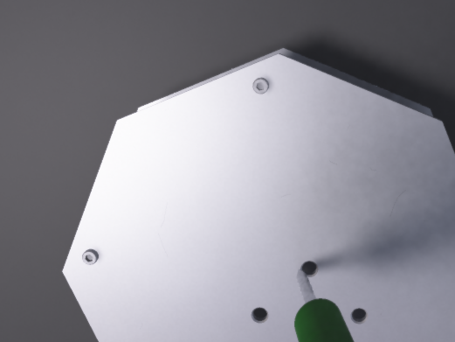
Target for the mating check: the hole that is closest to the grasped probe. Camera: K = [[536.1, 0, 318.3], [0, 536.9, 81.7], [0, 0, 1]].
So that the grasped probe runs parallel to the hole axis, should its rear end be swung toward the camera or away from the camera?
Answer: away

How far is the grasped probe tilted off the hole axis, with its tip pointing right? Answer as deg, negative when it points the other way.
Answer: -13
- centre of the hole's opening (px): (309, 269)
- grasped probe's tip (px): (299, 269)
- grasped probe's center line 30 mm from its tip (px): (323, 336)
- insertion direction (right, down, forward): [0.01, -0.15, 0.99]

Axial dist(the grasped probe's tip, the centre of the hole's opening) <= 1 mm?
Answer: yes
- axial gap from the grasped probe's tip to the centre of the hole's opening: 0 mm
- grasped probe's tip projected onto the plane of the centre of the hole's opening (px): (299, 269)
